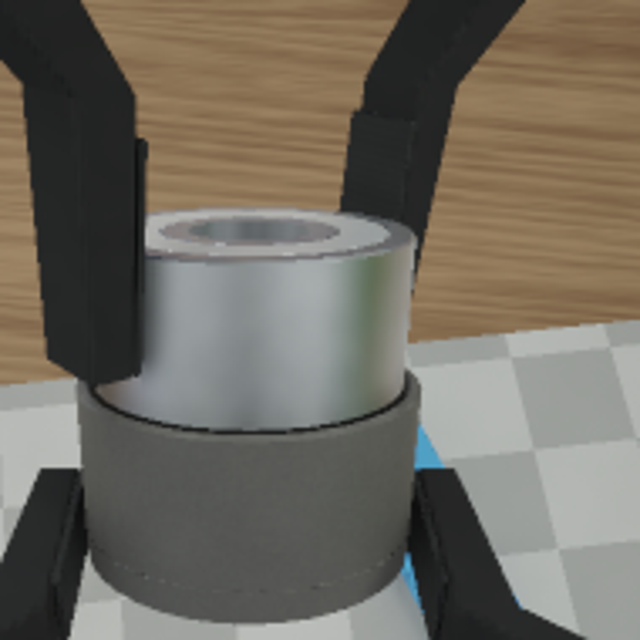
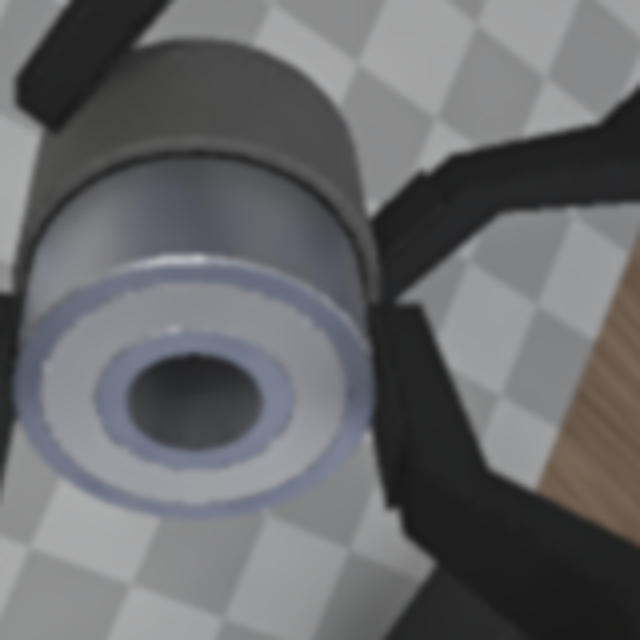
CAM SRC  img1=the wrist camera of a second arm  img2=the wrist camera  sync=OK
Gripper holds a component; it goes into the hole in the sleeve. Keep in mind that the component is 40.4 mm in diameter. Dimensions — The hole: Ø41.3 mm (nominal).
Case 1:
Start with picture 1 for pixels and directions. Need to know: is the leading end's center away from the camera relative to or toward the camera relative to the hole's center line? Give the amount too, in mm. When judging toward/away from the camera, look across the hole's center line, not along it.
0.0 mm
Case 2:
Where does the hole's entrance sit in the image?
(248, 377)
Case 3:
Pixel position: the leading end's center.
(248, 376)
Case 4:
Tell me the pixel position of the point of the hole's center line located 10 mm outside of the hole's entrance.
(248, 301)
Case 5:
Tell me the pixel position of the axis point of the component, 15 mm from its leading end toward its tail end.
(249, 259)
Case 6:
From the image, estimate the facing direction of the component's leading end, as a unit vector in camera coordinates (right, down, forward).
[0.00, 0.89, 0.45]
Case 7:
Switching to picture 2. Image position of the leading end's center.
(195, 298)
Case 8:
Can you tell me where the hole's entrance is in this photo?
(195, 297)
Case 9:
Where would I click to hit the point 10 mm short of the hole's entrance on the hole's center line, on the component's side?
(194, 351)
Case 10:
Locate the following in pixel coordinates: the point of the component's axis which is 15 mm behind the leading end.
(194, 382)
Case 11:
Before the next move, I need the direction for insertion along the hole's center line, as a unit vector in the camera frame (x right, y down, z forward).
[0.00, -0.67, 0.74]
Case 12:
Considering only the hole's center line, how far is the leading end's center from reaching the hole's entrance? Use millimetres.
0.2 mm
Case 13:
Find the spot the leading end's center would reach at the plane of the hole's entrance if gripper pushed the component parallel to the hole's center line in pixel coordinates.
(195, 297)
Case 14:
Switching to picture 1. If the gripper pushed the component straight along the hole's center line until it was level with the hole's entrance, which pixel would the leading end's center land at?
(248, 377)
